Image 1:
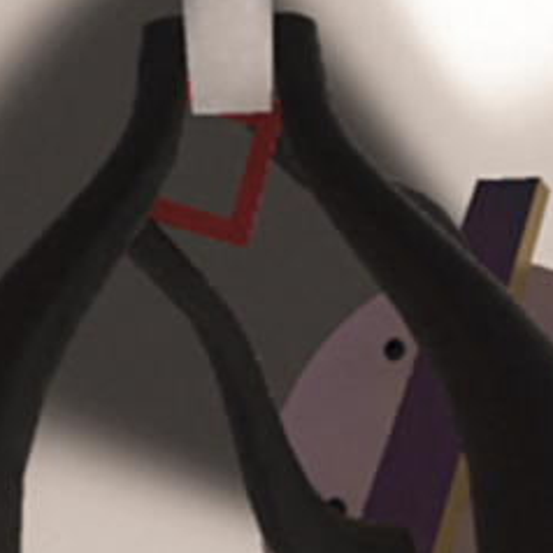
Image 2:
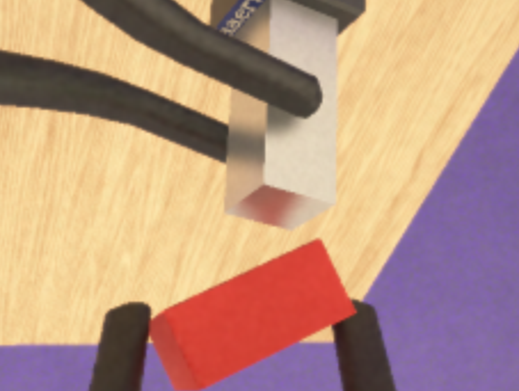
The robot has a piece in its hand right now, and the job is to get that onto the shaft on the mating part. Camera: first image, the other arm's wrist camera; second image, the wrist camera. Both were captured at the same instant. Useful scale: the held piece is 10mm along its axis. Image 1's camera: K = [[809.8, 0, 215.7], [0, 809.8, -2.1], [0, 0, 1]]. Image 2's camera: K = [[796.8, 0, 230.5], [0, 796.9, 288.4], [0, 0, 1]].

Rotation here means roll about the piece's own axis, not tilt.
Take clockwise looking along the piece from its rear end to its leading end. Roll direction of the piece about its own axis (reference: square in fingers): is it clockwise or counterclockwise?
Clockwise
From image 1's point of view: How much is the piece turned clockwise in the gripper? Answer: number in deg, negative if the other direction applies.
-14
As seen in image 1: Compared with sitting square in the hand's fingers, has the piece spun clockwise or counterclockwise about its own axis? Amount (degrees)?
14 degrees counterclockwise
